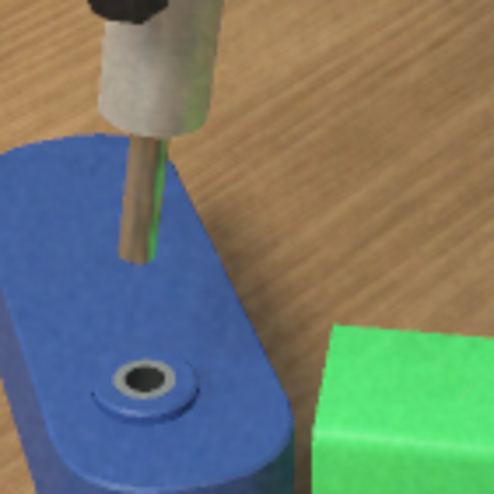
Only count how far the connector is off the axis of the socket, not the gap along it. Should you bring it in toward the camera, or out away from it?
Out away from it
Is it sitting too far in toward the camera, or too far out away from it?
Too far in toward the camera
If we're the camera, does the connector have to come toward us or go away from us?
away from us
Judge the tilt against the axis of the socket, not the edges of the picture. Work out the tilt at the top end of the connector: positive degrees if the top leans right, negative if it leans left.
+7°
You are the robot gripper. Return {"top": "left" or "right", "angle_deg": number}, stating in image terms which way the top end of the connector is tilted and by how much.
{"top": "right", "angle_deg": 7}
